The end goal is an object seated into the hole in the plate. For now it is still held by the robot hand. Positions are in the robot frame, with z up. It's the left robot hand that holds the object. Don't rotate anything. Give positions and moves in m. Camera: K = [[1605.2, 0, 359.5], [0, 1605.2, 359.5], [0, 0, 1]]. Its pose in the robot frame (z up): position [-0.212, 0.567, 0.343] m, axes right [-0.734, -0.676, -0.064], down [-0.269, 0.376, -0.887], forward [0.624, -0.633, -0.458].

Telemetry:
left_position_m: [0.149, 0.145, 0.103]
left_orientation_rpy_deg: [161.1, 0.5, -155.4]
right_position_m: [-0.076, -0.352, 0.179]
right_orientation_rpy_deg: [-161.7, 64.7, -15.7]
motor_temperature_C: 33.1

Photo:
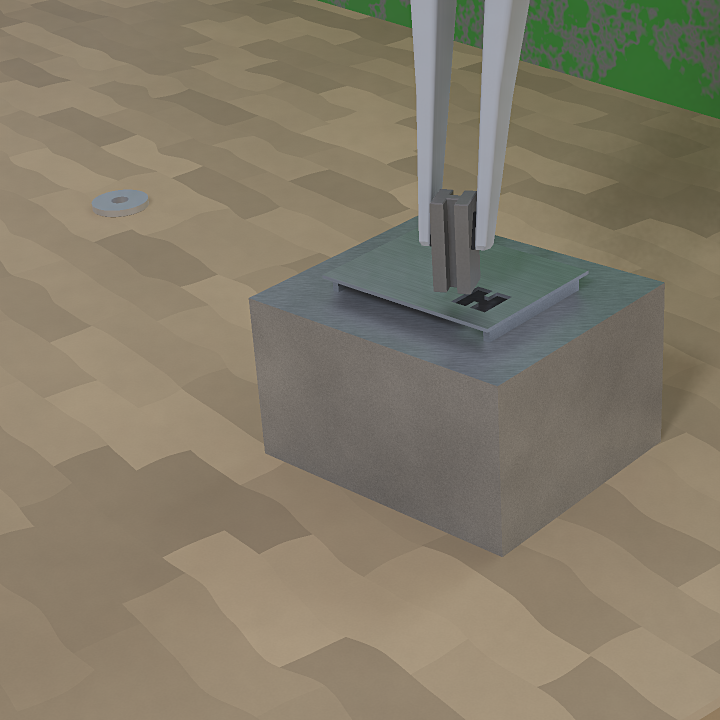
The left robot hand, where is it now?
[0.149, 0.145, 0.103]

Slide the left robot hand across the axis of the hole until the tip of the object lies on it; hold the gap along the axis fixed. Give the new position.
[0.143, 0.138, 0.103]

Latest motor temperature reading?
33.1 C
